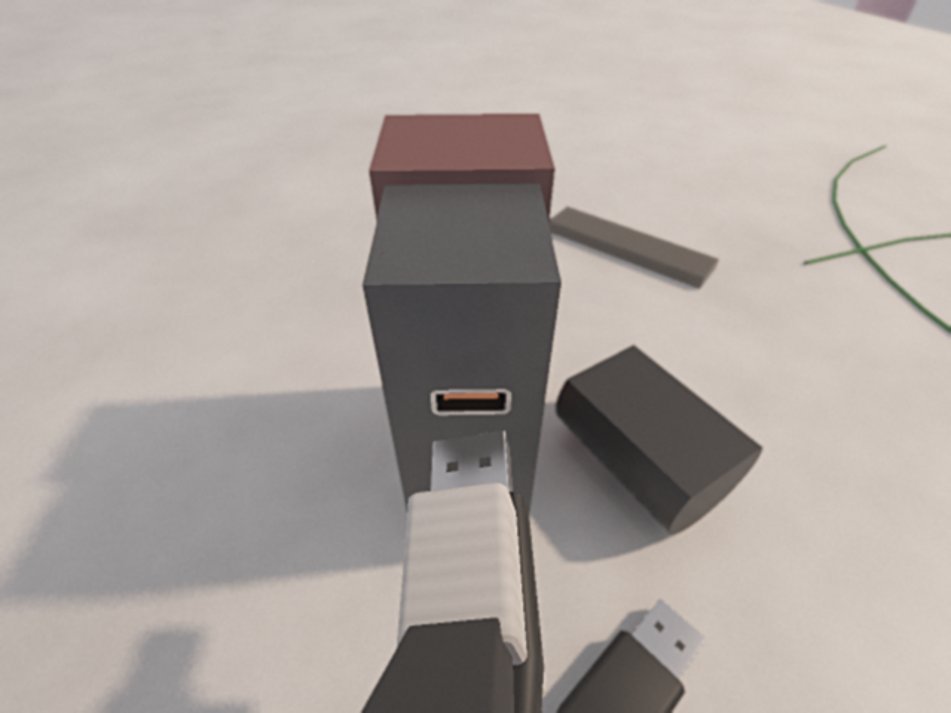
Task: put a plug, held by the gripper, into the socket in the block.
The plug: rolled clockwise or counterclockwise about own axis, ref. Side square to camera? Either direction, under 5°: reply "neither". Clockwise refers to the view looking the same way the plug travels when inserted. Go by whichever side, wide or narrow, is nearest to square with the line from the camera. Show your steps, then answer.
Across its leading end, its midline runs from (436, 448) to (507, 437)
Square to the camera, that would run from (435, 443) to (507, 442)
So it's rolled about 13° counterclockwise
So: counterclockwise

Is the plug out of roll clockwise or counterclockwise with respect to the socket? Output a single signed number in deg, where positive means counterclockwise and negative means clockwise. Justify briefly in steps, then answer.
Across its leading end, its midline runs from (436, 448) to (507, 437)
Matched to the socket, that would run from (435, 443) to (507, 442)
So it's rolled about 13° counterclockwise
So: 13

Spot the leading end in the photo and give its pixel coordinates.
(471, 442)

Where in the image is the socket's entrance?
(471, 402)

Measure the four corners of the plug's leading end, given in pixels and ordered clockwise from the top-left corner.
(433, 440), (504, 429), (509, 445), (440, 455)

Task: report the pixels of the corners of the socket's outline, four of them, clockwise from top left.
(434, 393), (506, 392), (505, 410), (436, 412)

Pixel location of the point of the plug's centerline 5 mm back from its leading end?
(471, 468)

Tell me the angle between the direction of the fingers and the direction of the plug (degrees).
0

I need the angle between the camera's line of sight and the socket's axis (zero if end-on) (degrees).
50

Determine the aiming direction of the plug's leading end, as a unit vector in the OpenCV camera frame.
[-0.02, -0.70, 0.71]

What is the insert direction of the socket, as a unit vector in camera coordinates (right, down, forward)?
[-0.02, -0.70, 0.71]

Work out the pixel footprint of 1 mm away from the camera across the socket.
3.6

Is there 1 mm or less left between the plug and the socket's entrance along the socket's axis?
no

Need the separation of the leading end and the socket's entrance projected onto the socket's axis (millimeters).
9.4

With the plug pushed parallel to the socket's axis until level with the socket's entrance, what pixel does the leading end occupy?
(470, 399)

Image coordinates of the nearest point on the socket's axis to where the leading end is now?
(471, 445)

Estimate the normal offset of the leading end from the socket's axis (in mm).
0.8
